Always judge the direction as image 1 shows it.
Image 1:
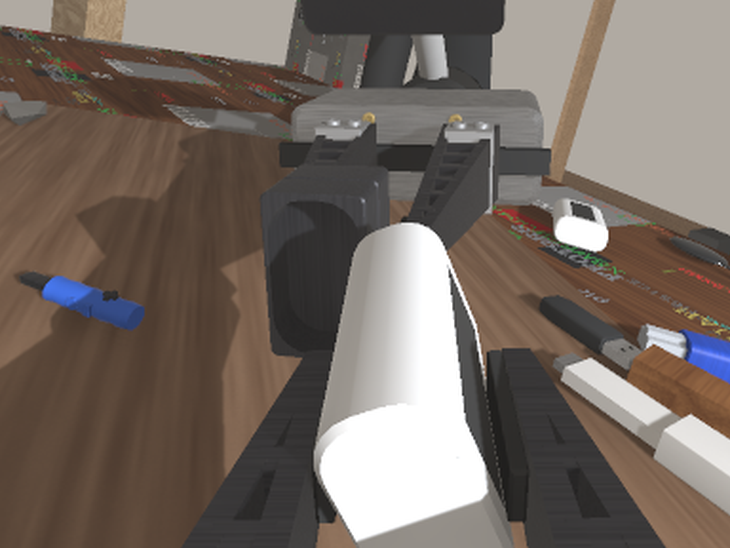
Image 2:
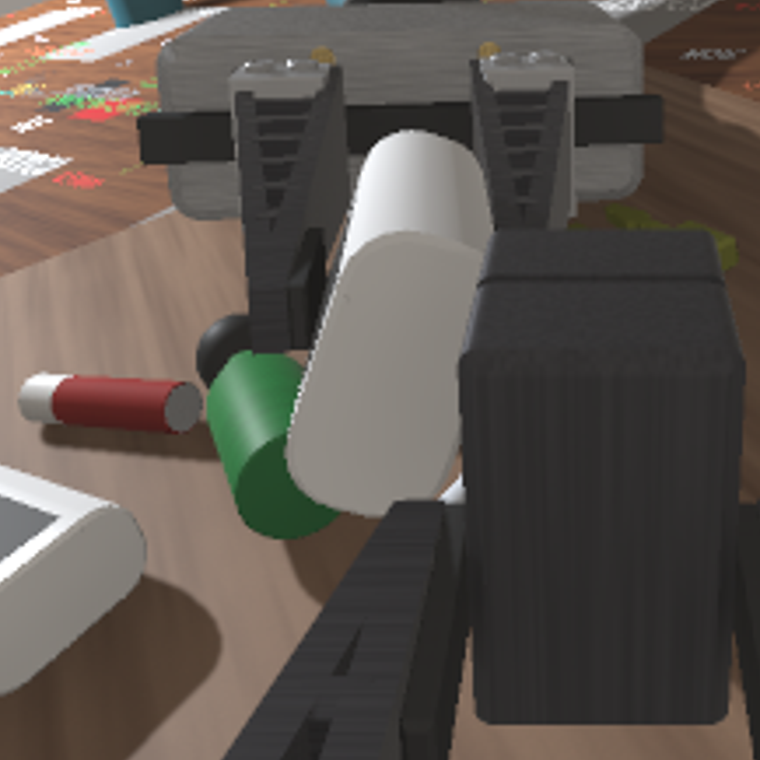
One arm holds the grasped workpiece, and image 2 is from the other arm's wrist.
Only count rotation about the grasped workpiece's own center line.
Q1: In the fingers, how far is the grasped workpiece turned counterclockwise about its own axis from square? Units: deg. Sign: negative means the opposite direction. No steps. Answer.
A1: 20
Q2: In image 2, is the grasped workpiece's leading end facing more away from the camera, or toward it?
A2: toward
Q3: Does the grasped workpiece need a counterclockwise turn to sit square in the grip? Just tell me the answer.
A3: no
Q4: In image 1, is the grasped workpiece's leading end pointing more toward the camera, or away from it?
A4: away
